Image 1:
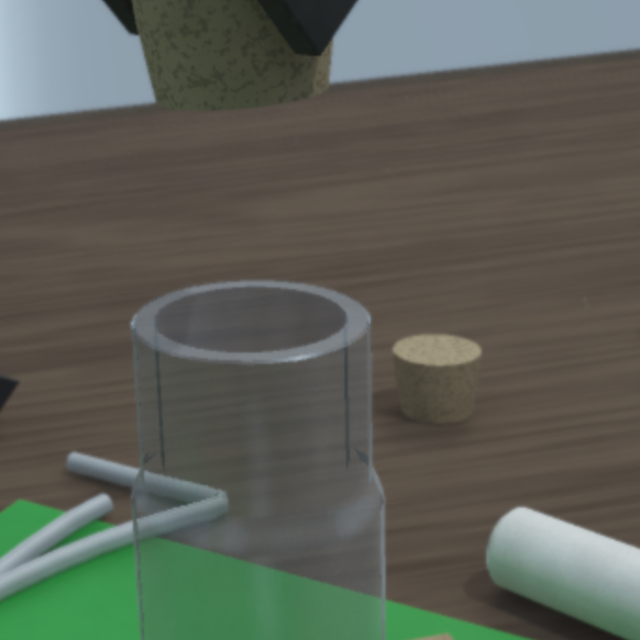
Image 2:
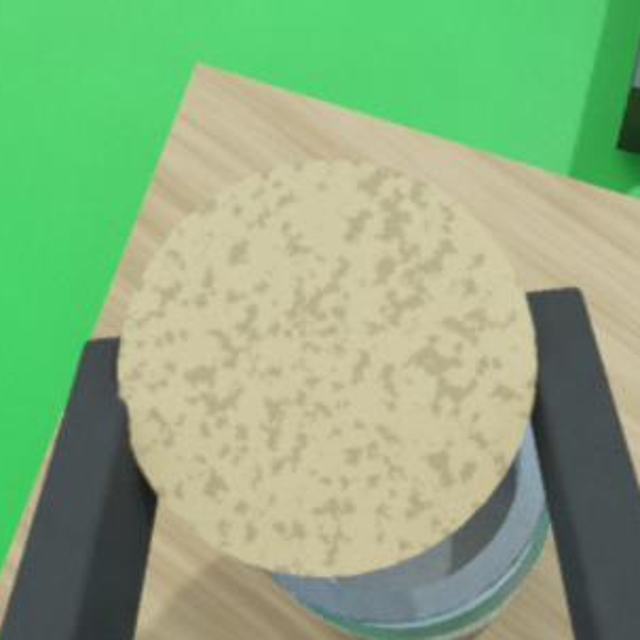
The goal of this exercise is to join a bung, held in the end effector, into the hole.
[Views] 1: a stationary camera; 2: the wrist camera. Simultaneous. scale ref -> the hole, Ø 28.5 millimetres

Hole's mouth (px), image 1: (249, 317)
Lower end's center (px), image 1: (241, 93)
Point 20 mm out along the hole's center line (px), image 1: (244, 188)
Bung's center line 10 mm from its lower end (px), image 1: (235, 23)
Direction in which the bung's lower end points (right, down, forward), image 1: [0.12, 0.96, 0.24]
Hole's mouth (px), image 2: (385, 455)
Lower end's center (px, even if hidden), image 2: (361, 405)
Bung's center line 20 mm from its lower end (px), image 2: (329, 369)
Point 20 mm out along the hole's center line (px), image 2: (372, 430)
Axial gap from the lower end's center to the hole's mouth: 34.2 mm
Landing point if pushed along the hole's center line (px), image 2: (385, 454)
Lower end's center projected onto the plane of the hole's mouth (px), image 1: (249, 317)
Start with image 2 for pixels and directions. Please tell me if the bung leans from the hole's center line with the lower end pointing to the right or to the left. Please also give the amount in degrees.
Right, 2°
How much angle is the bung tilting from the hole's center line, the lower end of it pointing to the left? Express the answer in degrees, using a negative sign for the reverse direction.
-2
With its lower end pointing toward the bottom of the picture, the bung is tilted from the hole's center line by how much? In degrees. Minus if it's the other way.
-1
